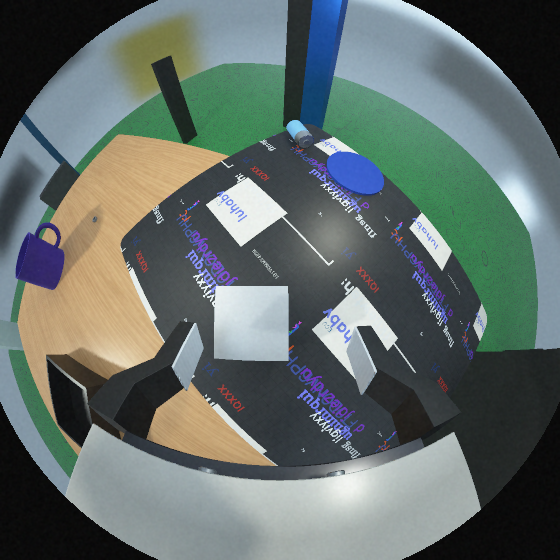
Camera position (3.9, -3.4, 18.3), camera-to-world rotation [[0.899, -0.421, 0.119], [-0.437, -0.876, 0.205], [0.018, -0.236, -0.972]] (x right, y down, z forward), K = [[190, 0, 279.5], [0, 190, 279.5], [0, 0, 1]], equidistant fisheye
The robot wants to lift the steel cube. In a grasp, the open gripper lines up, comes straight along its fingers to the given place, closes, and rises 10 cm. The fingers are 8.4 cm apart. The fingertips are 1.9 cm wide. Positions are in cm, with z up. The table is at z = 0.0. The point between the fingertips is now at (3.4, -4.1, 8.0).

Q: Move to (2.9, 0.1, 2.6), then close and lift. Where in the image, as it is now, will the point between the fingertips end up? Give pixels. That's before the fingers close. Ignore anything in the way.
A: (247, 292)

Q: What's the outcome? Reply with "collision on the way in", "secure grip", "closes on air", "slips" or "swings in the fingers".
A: secure grip

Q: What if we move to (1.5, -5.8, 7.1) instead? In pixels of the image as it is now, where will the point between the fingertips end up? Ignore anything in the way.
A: (257, 377)

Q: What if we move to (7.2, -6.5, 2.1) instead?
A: (327, 339)
